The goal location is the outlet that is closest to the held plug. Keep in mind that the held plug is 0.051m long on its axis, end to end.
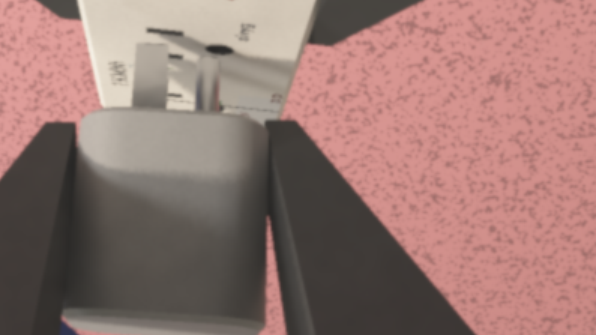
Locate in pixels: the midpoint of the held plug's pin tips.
[179, 57]
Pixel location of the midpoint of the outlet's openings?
[190, 46]
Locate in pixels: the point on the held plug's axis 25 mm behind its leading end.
[171, 182]
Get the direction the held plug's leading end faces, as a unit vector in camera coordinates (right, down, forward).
[0.06, -0.89, 0.44]
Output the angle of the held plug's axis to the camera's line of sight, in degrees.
69
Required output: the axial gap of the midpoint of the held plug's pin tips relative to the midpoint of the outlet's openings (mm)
3.4
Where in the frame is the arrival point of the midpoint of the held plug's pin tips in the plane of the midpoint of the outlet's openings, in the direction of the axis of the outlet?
[181, 41]
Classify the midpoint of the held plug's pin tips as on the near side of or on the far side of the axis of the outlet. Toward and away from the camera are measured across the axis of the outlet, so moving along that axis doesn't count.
Near side
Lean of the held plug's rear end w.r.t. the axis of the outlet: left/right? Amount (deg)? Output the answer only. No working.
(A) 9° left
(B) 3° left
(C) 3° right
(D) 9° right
C
